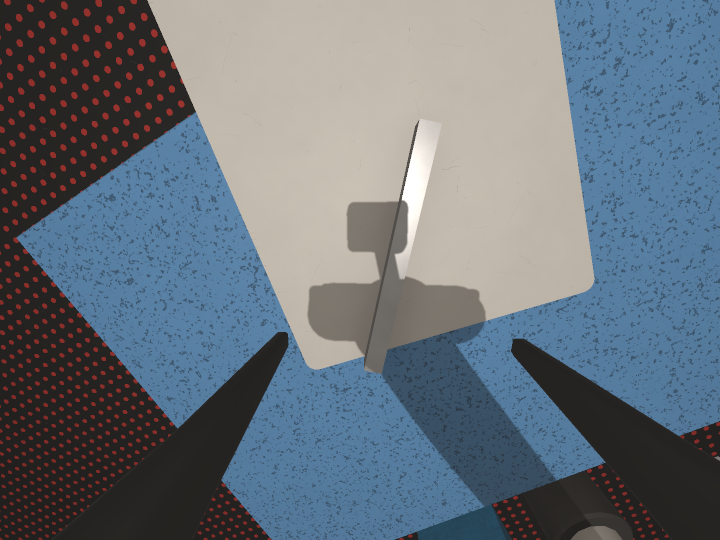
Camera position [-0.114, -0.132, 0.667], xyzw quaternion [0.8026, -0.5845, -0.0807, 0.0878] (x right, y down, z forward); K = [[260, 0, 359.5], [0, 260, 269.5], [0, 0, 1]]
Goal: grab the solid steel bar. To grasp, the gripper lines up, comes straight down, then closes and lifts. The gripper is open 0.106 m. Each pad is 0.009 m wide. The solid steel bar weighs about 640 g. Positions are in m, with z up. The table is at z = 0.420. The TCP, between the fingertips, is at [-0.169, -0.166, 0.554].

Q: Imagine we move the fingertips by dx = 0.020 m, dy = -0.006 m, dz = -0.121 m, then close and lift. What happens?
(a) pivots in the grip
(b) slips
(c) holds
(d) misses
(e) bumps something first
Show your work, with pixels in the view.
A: Open fingertips: [338, 257] and [455, 259]
Their height above the table: 0.013 m
Way in: clear.
The fingers overlap it by 0.007 m from their tips.
Width at the pads: 0.018 m
Once gripped, the pads press on it about 10° from head-on.
Weight: about 640 g
Center of mass: [397, 259], 0.001 m horizontally from the middle of where it's gripped
The pads can hold that.
Answer: c
